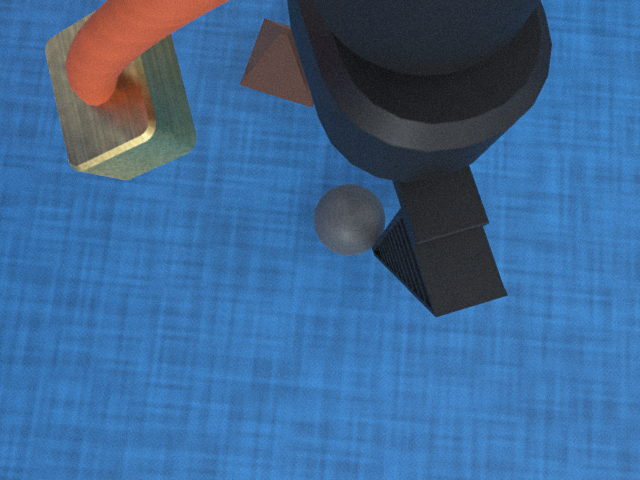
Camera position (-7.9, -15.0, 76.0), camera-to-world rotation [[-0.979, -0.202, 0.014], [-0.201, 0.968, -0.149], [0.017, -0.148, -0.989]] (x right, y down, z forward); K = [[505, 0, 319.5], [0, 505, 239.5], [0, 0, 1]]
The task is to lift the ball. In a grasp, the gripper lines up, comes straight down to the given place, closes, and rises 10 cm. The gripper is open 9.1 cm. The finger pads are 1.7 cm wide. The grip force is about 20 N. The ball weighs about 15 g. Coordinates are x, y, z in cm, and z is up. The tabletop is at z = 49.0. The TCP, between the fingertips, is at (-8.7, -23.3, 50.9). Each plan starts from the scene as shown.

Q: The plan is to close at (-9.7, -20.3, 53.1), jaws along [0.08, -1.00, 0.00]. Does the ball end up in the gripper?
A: No

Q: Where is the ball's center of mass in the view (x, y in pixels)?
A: (349, 219)

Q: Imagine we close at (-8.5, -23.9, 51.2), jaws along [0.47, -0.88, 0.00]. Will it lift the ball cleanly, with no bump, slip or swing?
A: No.

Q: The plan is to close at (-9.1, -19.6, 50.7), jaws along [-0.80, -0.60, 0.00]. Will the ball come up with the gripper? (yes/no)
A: yes

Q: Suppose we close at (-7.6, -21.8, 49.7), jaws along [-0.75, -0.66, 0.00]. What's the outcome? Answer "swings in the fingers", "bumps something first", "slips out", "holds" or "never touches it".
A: slips out

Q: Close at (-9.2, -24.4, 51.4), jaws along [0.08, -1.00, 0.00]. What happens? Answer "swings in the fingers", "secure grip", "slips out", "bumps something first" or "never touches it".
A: bumps something first

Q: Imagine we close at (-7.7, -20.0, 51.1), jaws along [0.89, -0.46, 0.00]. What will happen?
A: It's held firmly, and lifts cleanly.

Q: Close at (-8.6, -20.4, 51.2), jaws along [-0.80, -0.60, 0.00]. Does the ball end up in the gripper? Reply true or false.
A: true

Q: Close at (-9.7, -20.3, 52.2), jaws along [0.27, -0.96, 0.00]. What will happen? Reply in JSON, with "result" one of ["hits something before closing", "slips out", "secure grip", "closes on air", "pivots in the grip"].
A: {"result": "slips out"}

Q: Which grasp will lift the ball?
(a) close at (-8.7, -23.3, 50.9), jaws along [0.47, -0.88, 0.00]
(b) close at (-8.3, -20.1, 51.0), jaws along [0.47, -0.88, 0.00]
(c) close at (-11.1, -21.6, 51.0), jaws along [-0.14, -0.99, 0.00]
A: (b)
